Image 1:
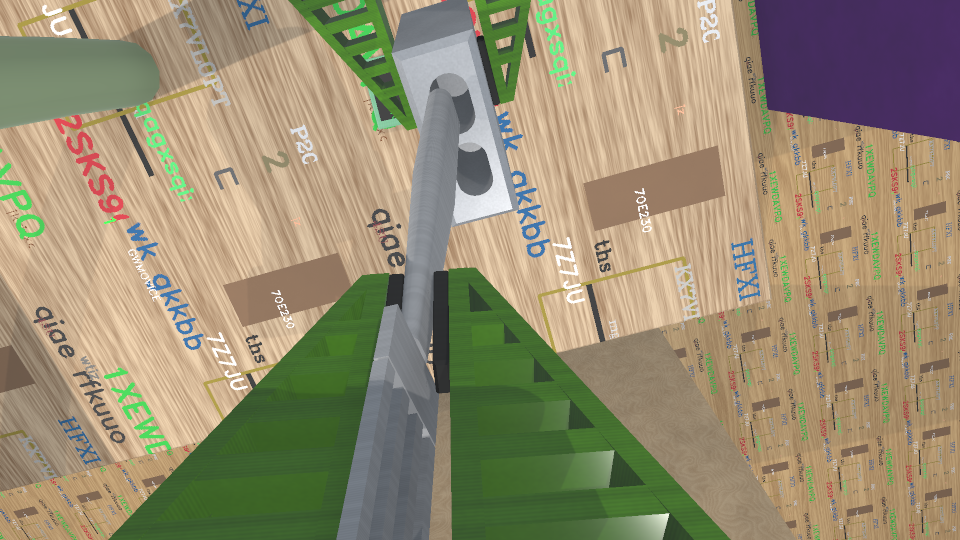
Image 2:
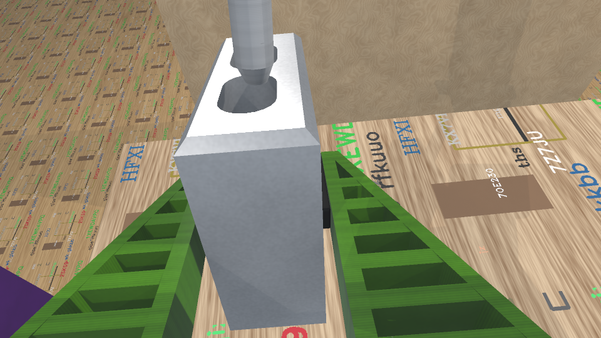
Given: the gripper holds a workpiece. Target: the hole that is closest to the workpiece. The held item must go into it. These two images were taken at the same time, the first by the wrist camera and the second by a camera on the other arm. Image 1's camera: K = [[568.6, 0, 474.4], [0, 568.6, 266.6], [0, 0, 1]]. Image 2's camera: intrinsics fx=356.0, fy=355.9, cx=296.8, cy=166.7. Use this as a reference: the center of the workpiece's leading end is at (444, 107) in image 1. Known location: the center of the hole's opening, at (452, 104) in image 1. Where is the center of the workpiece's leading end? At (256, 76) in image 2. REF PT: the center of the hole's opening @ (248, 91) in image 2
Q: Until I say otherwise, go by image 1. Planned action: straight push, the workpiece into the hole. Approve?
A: Not yet. Tilt the workpiece's tail end 3 degrees right, pivoting on its leading end. Move the workpiece 2.4 mm right. Then guide it straight in.
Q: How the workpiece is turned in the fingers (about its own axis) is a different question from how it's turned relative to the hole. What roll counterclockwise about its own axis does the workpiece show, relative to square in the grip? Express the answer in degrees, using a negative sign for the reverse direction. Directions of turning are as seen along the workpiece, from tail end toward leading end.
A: +13
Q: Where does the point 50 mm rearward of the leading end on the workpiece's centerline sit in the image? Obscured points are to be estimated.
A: (434, 189)
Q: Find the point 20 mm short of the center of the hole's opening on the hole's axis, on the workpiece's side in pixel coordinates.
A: (454, 130)
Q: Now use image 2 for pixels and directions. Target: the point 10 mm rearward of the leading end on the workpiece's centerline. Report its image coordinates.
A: (252, 21)
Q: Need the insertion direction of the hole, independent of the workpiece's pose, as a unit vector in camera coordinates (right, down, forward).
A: [0.07, 0.81, 0.58]
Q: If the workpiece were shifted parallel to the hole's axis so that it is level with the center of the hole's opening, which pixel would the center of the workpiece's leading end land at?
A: (259, 92)
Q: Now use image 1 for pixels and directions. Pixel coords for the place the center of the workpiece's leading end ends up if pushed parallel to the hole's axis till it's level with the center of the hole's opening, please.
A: (444, 103)
